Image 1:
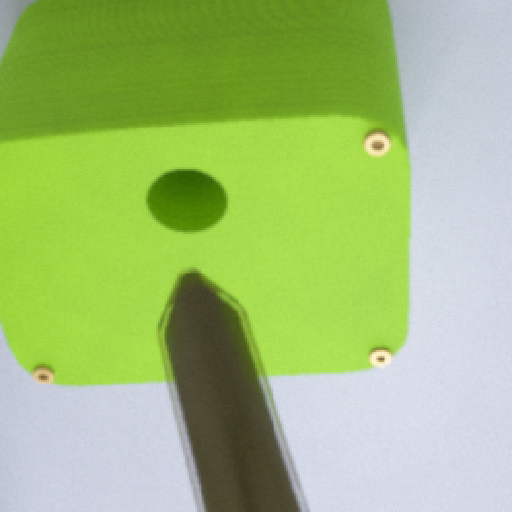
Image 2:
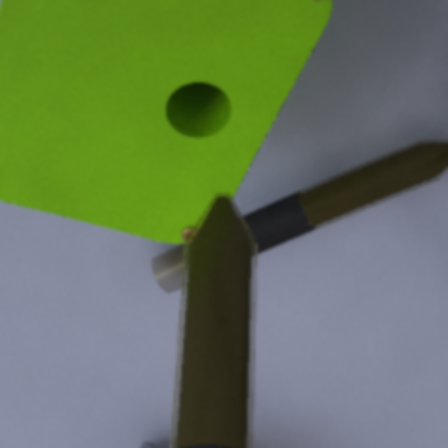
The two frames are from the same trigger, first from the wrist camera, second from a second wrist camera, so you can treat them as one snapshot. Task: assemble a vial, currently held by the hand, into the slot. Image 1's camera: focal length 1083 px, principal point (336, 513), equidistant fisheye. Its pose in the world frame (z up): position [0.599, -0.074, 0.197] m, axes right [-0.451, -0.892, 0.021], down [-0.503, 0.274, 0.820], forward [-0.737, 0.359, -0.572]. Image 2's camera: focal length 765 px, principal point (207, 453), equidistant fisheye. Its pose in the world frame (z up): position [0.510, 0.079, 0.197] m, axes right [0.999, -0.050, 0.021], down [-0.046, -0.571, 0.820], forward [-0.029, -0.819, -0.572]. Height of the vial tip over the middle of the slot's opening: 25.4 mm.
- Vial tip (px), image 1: (188, 275)
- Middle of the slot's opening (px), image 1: (187, 201)
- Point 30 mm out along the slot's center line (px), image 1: (172, 326)
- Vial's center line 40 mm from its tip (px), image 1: (243, 477)
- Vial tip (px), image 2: (223, 197)
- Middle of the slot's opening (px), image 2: (198, 110)
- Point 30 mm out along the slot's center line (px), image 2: (200, 190)
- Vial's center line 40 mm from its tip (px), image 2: (214, 385)
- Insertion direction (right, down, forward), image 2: [-0.02, -0.82, 0.57]
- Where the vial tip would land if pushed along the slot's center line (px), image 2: (218, 129)
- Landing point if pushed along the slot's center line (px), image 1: (200, 173)
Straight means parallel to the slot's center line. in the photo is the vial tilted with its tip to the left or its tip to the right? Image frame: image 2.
right
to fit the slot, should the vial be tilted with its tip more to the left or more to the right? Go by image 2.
left
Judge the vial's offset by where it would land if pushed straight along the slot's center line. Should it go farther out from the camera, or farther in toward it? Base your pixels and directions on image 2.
Farther in toward the camera, 5.1 mm.
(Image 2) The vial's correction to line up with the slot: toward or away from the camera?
Toward
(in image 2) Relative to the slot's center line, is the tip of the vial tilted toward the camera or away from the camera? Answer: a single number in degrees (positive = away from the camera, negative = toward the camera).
-13
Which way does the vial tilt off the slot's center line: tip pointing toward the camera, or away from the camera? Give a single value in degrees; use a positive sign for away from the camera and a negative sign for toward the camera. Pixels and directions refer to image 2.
-13
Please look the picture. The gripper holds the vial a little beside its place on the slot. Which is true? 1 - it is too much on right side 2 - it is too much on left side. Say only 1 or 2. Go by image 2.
1
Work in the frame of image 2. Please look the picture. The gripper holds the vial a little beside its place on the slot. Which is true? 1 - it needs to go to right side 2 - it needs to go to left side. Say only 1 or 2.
2
